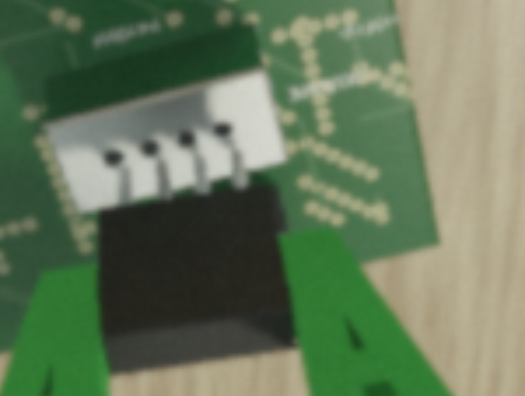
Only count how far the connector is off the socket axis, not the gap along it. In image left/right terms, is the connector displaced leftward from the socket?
No
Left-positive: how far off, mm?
-1 mm
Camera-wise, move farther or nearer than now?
Nearer
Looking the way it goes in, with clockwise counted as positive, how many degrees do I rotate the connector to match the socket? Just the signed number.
-7
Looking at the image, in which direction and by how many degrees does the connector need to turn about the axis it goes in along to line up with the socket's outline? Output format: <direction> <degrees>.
counterclockwise 7
